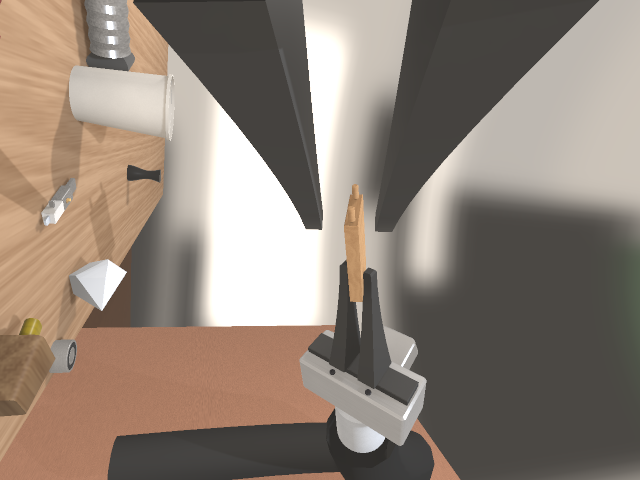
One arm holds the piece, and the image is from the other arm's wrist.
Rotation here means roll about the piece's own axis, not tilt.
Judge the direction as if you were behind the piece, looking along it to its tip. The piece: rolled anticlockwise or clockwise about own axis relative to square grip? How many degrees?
26° clockwise
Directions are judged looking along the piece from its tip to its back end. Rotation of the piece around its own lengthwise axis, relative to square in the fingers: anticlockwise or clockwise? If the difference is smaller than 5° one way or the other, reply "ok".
anticlockwise
